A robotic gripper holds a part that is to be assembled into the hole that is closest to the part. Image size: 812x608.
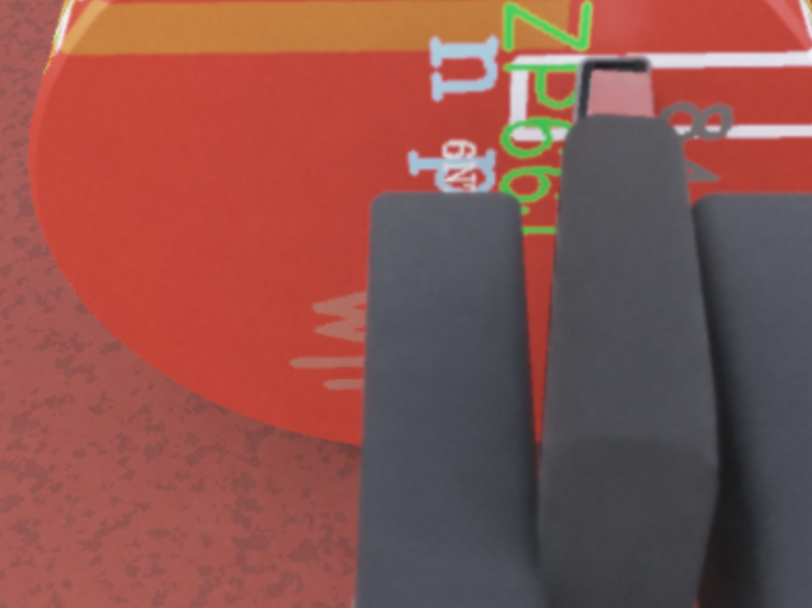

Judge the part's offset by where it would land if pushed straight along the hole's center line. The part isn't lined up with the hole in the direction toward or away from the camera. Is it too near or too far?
Too near
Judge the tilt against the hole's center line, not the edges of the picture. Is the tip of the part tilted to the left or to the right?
The tip is tilted to the right.
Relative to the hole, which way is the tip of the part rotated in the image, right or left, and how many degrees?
Right, 3 degrees
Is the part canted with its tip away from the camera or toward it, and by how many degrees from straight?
Tip away from the camera, 19°
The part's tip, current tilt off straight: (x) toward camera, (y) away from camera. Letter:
y
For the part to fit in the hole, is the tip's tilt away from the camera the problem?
Yes
